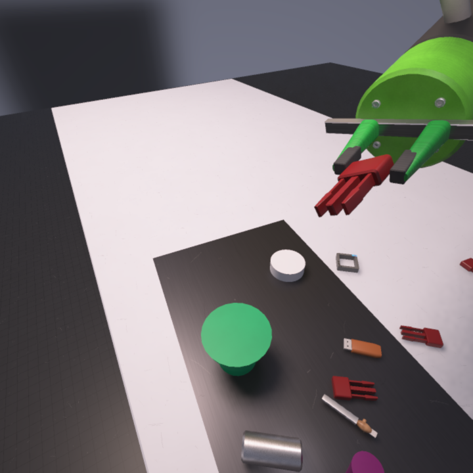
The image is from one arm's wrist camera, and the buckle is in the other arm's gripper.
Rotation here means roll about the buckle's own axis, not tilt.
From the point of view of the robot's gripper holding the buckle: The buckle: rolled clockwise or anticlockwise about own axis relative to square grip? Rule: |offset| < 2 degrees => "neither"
Clockwise

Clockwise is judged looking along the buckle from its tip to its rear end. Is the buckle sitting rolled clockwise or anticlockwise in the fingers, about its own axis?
Anticlockwise

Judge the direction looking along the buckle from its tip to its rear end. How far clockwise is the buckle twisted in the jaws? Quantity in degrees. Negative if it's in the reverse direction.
-19.7

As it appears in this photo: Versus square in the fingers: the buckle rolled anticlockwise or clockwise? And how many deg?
19.7 degrees anticlockwise
